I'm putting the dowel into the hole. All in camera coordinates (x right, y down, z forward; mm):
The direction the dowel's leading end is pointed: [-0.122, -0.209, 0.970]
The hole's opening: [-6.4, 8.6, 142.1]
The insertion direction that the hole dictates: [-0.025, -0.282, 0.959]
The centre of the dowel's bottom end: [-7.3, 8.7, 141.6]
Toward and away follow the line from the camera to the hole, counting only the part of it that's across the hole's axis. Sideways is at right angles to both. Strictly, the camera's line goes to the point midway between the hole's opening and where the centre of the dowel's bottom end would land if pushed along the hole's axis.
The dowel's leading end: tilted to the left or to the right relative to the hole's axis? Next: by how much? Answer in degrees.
Left, 5.2 degrees
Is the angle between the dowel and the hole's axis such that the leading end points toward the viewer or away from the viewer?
Away
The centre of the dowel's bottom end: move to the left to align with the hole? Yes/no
No
